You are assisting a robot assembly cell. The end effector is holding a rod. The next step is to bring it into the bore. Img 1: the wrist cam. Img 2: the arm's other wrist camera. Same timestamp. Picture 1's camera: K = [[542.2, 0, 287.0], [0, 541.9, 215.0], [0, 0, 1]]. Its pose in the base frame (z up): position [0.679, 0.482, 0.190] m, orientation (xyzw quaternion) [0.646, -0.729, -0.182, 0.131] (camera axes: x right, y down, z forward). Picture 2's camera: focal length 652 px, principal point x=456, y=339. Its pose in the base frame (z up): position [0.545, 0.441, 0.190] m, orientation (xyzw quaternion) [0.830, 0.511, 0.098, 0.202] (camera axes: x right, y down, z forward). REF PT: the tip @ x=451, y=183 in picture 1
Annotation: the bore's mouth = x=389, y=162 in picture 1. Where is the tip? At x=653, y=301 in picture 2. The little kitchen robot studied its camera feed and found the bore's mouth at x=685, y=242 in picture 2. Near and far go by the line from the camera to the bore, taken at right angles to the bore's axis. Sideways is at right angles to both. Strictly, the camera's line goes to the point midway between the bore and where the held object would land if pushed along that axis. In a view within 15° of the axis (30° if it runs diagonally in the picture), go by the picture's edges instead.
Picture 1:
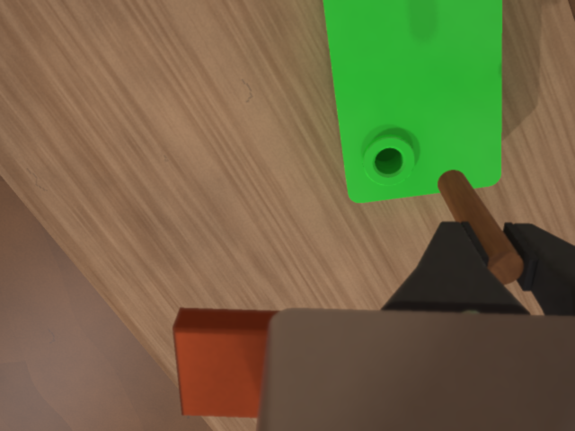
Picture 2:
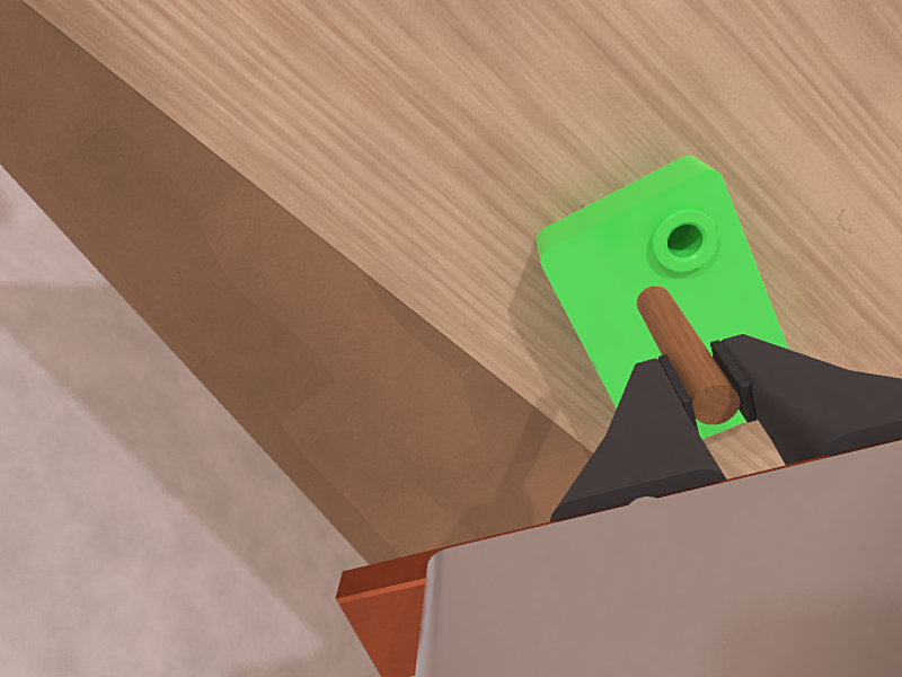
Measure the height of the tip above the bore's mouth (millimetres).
23.5

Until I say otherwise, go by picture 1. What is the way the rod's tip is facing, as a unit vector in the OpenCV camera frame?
[0.04, -0.44, 0.90]

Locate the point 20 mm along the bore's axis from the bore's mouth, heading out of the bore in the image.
x=397, y=185

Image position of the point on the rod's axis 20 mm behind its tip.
x=470, y=213

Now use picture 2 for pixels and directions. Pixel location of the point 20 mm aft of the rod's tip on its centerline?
x=675, y=338

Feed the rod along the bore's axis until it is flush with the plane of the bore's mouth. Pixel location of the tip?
x=633, y=268

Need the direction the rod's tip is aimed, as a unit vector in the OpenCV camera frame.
[0.04, -0.44, 0.90]

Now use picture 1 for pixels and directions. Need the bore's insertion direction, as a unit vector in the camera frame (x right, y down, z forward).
[0.04, -0.44, 0.90]

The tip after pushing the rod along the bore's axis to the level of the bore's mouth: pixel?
x=435, y=155

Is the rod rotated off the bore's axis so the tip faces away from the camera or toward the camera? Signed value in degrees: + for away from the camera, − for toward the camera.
0

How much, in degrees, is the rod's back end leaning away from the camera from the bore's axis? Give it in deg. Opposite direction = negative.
0

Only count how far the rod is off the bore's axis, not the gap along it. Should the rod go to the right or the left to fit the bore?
It should go to the left.

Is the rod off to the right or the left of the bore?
It's off to the right.
